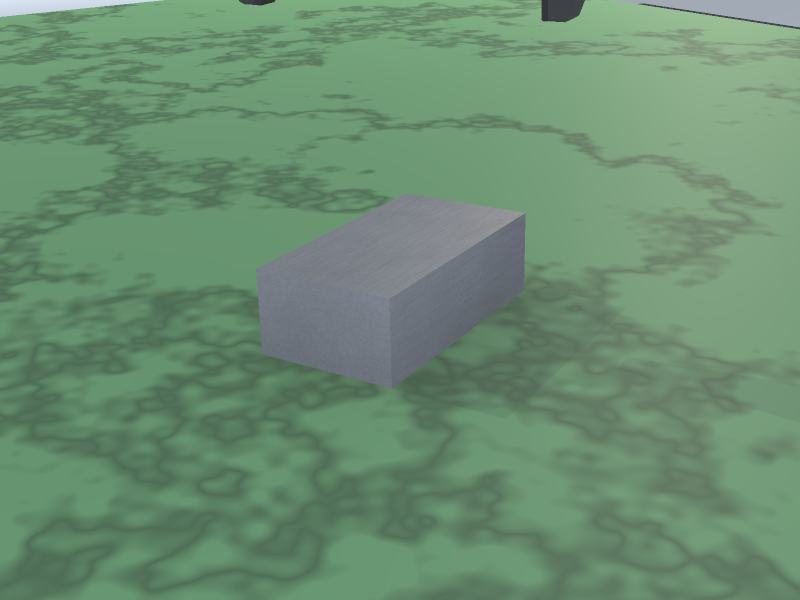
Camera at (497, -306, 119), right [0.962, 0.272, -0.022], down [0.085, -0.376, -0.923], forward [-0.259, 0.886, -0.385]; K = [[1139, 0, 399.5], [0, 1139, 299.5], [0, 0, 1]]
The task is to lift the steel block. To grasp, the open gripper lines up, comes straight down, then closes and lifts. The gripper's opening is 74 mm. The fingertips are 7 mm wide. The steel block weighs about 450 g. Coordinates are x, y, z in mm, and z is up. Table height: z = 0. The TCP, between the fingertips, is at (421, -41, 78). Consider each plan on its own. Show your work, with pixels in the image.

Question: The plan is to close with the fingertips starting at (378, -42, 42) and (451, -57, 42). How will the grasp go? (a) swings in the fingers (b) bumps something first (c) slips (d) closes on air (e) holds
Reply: Open fingertips: (241, 151) and (507, 184)
Their height above the table: 42 mm
Way in: clear.
Between the pads: nothing. They close 20 mm short of it.
Answer: d

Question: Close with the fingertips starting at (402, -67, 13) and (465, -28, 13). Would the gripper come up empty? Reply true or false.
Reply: Open fingertips: (298, 299) and (579, 264)
Their height above the table: 13 mm
Way in: a finger hits the steel block at (297, 268).
Answer: true
